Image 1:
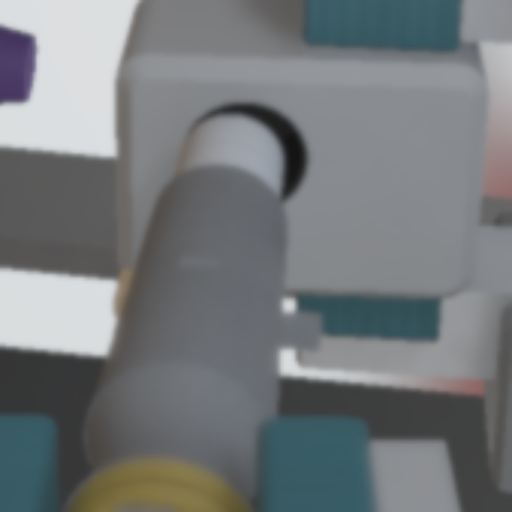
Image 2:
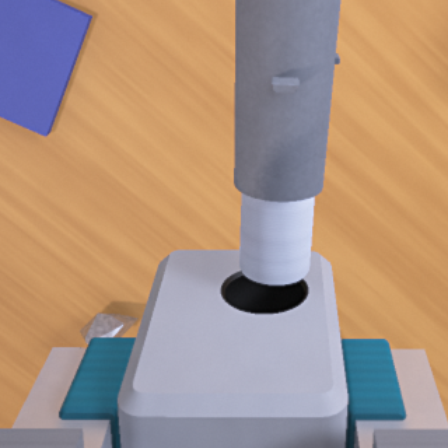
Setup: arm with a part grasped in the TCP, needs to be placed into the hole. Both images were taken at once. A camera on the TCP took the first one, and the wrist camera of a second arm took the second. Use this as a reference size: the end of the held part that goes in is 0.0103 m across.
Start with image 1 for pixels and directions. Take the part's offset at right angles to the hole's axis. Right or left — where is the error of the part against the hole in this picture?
Left

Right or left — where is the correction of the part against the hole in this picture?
Right

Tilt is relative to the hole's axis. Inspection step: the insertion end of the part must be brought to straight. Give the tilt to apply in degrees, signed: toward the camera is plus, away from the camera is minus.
2°

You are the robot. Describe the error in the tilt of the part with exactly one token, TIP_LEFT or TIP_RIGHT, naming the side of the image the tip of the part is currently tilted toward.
TIP_RIGHT

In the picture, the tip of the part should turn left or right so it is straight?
left

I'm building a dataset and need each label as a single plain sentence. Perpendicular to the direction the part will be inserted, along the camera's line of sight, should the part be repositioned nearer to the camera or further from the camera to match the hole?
It should be repositioned further from the camera.

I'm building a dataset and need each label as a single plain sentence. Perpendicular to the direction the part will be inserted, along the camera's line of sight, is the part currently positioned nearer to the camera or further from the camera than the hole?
It is positioned nearer to the camera.
